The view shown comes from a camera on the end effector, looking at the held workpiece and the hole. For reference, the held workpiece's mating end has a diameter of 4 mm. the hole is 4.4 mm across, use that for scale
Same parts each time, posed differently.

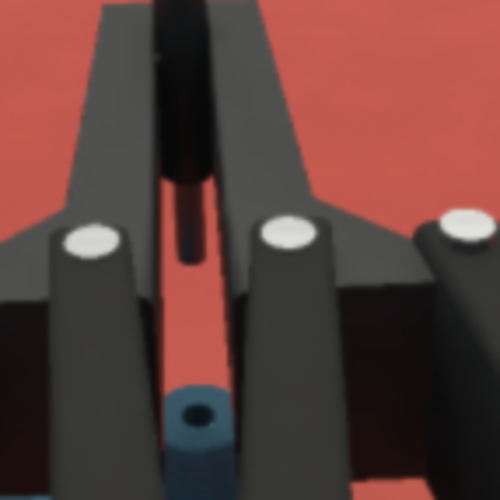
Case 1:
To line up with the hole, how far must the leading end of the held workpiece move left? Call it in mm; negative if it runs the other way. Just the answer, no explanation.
0.0
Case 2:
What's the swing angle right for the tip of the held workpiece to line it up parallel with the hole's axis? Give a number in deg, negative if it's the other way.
0
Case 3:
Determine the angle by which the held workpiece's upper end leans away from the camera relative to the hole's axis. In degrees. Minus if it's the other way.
3
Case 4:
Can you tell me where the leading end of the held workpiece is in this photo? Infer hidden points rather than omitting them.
[191, 258]
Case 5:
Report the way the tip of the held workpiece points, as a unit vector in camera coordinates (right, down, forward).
[0.04, 0.92, 0.38]
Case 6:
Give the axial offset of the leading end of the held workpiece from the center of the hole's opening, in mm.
22.8 mm

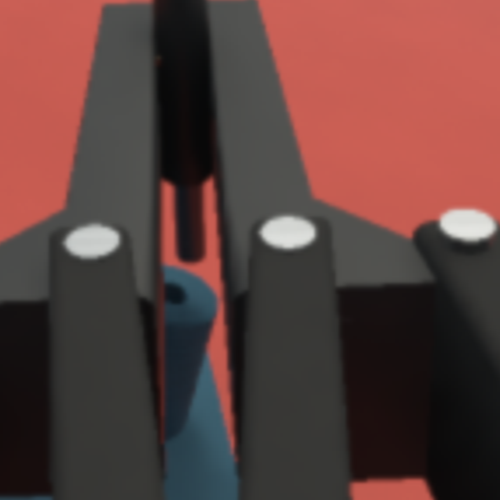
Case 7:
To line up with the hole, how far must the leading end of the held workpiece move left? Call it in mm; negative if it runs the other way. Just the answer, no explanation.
1.3
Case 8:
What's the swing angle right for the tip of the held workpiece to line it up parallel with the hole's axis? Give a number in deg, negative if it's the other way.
-15
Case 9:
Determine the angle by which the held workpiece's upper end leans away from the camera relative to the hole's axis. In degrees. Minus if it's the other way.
-3
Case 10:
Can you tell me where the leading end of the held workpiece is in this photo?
[191, 255]
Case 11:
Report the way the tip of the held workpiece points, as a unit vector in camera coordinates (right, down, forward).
[0.04, 0.90, 0.43]
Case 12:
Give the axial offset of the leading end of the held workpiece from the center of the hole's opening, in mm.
6.5 mm

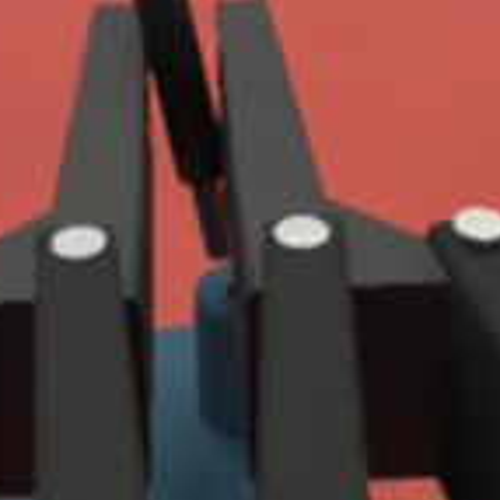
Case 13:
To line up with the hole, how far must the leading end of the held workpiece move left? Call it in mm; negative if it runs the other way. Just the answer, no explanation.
-2.7
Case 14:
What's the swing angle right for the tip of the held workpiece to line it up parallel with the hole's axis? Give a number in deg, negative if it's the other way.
-10
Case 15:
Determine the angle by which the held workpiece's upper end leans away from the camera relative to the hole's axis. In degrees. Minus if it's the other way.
0
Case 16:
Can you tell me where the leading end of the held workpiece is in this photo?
[221, 252]
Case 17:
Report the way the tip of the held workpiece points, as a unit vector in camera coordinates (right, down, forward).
[0.20, 0.88, 0.42]
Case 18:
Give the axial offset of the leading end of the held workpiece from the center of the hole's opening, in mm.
5.8 mm

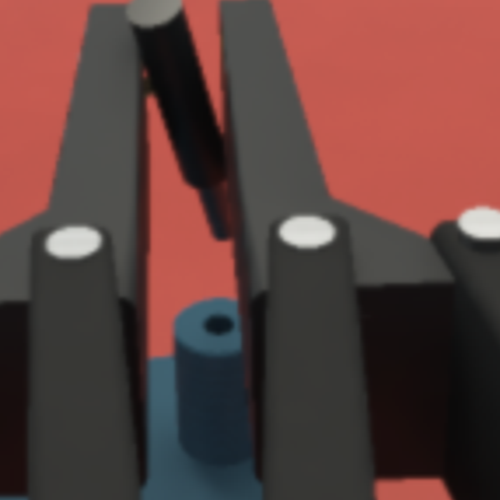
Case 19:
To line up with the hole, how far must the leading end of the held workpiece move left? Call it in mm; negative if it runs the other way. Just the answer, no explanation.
1.2
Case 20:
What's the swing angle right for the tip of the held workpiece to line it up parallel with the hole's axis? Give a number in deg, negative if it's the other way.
-10
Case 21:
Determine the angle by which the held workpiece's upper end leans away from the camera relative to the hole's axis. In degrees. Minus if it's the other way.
-17
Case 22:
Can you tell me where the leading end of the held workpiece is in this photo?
[224, 229]
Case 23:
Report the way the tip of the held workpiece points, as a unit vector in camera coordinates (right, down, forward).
[0.21, 0.72, 0.66]
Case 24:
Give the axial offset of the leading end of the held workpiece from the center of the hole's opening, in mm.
16.9 mm

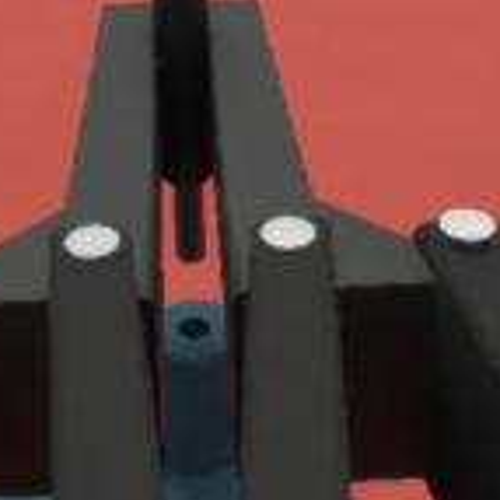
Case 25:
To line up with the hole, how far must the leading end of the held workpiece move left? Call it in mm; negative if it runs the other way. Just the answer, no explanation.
0.0
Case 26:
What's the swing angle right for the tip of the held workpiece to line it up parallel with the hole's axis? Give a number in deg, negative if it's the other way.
0
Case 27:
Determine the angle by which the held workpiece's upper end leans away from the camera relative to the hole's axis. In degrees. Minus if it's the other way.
0
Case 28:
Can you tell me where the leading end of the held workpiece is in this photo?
[191, 255]
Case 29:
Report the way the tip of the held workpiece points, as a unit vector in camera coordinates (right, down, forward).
[0.04, 0.90, 0.43]
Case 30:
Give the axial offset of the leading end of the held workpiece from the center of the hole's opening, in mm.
11.5 mm

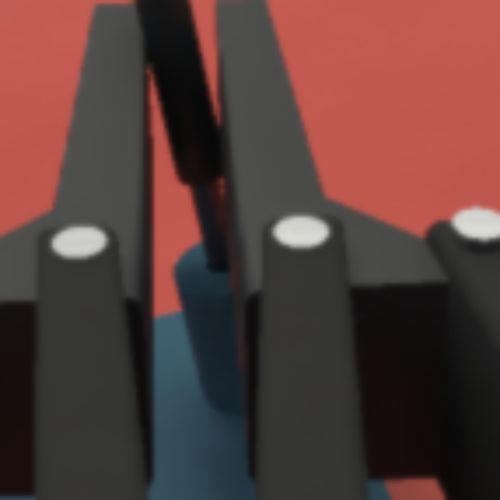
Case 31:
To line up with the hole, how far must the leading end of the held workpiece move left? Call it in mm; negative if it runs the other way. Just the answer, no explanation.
0.1
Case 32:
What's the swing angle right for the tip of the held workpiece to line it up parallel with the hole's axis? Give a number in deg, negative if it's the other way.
0
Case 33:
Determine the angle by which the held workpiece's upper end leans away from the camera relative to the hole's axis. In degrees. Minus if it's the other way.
0
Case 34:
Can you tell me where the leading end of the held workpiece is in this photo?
[220, 252]
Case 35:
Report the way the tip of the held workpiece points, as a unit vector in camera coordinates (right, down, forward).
[0.20, 0.89, 0.42]
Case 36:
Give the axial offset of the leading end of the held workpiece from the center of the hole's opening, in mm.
1.5 mm

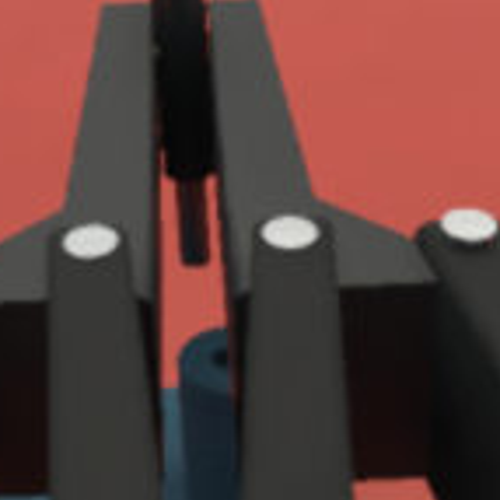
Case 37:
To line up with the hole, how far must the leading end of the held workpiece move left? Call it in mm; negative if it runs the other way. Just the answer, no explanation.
-3.9
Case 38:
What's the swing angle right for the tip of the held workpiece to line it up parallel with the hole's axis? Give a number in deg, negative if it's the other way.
-1
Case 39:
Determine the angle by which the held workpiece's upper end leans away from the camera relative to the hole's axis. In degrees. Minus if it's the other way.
7
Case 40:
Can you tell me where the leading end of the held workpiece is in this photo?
[195, 261]
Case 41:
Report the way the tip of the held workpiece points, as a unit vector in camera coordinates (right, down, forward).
[0.06, 0.95, 0.30]
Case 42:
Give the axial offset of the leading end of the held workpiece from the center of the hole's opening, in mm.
7.6 mm

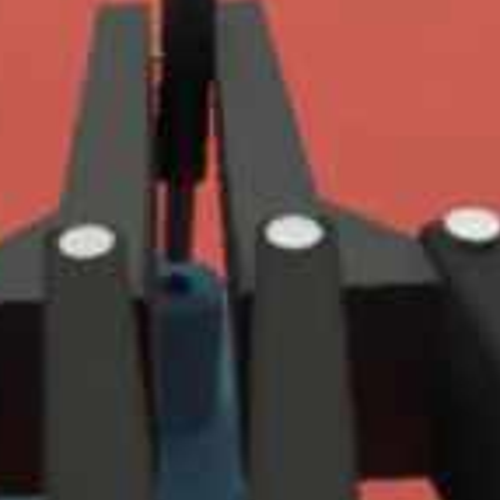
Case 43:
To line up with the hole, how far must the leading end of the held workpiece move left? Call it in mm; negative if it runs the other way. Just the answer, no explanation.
0.0
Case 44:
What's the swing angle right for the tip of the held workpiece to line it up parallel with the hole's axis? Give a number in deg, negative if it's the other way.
0
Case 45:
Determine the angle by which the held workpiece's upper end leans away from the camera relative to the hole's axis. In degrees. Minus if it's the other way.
0
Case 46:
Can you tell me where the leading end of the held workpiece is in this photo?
[177, 255]
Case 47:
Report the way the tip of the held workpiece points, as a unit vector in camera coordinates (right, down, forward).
[-0.04, 0.91, 0.42]
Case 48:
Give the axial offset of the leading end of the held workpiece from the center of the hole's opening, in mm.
4.4 mm
